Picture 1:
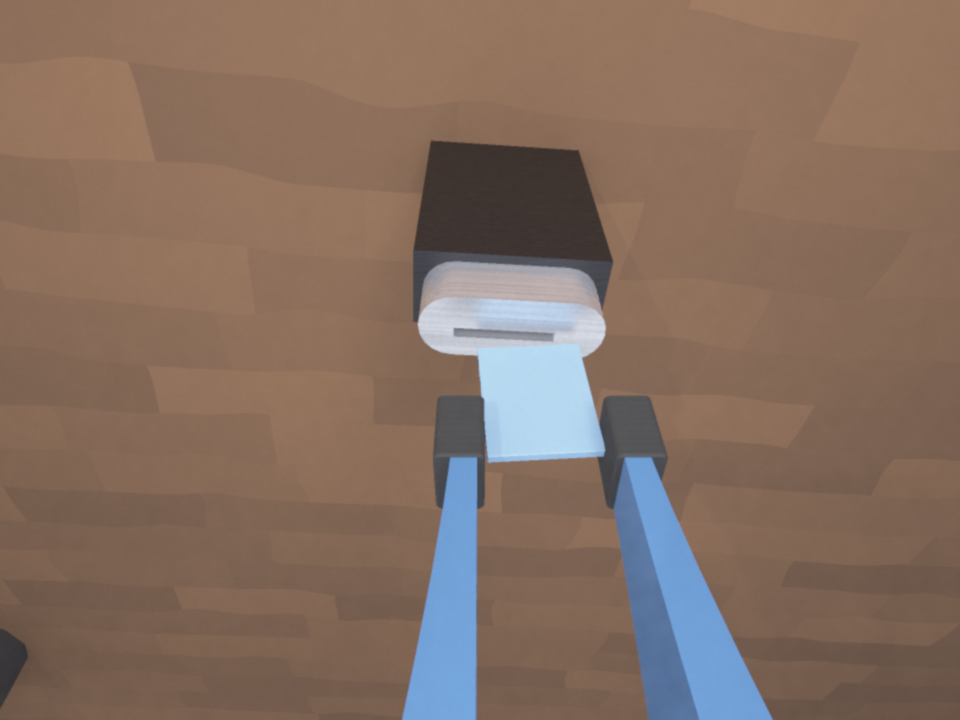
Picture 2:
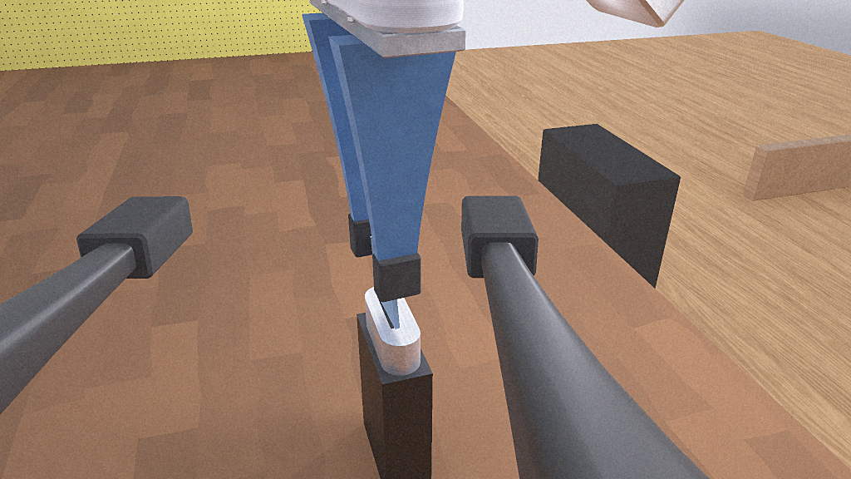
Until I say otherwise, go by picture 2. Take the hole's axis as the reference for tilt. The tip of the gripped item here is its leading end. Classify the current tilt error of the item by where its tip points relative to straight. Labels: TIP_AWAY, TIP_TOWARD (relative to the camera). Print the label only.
TIP_AWAY
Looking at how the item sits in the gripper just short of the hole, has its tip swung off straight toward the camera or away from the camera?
Its tip has swung 5.0° away from the camera.
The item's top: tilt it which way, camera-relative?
Away from the camera.
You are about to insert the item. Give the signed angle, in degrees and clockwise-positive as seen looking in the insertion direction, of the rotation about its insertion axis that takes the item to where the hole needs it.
+3.8°
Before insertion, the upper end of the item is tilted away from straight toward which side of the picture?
Left
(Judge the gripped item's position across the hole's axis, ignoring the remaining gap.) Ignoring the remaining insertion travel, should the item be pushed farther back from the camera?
Yes.
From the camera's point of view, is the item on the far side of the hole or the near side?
The near side
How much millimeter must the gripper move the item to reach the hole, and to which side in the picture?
0.7 mm to the left
